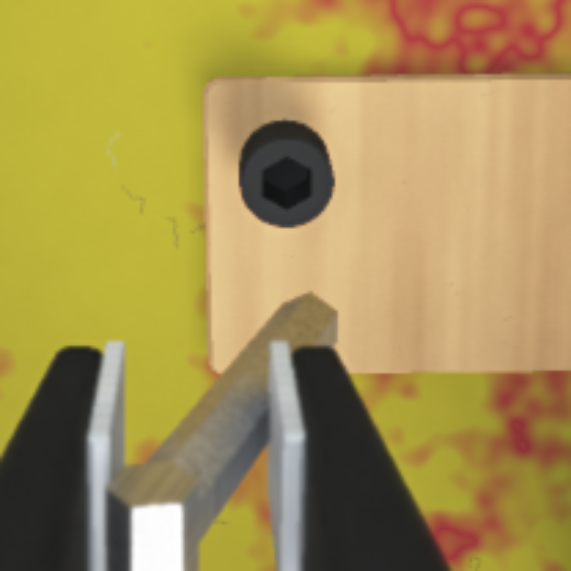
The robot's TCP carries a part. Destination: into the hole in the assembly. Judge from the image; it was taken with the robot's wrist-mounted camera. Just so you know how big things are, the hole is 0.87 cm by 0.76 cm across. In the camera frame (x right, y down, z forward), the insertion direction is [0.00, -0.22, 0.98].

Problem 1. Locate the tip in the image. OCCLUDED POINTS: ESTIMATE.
[311, 321]

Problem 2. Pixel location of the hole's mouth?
[286, 183]

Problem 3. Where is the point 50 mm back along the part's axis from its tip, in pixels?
[141, 540]

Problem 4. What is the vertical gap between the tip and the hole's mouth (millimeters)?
41.5 mm

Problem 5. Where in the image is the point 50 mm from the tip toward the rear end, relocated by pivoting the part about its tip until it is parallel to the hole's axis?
[345, 569]

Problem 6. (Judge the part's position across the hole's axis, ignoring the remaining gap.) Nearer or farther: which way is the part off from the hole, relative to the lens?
Farther

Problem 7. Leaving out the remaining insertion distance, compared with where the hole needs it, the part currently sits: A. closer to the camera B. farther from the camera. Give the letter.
B

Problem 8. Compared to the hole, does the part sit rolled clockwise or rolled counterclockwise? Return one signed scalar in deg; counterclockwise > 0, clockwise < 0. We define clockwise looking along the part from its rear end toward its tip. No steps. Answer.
-1.5

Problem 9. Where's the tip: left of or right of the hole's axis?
Right

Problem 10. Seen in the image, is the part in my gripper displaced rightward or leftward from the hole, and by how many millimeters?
Rightward, 0.8 mm

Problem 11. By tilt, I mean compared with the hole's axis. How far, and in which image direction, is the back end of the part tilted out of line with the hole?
19.6° to the left

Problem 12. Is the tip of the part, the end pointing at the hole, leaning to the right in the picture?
Yes

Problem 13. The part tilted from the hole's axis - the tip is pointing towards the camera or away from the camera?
Away
